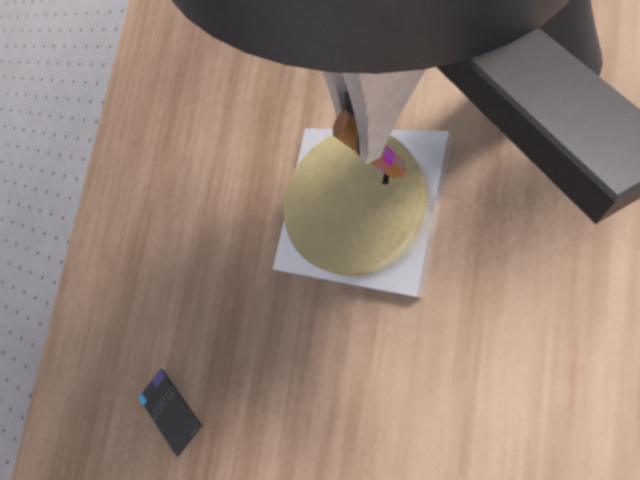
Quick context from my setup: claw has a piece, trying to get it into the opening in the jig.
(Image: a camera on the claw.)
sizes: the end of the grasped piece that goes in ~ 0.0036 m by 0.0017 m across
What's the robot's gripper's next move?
Swing the piece's rear end 4.2 degrees up in the image, pivoting on its leading end. Turn it 13.9 degrees counterclockwise, as seen from its rear end. Move the piece 9 mm left and 2 mm up in the image. Then push it straight in.

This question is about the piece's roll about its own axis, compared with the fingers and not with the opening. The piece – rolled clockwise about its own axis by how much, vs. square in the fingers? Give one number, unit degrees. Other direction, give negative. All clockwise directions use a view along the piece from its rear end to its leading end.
-28.8

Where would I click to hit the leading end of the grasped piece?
[403, 172]

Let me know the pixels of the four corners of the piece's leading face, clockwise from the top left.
[402, 167], [407, 168], [403, 178], [398, 177]

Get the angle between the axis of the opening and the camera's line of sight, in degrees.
27.9 degrees

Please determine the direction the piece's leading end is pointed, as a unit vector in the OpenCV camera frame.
[0.48, 0.14, 0.86]

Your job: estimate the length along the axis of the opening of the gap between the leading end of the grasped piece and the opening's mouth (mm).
8 mm

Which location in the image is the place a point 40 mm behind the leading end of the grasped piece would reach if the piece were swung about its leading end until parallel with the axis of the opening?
[357, 122]

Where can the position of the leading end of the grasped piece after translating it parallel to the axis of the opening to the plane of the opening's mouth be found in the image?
[409, 180]

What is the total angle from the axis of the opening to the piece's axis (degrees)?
4.6 degrees
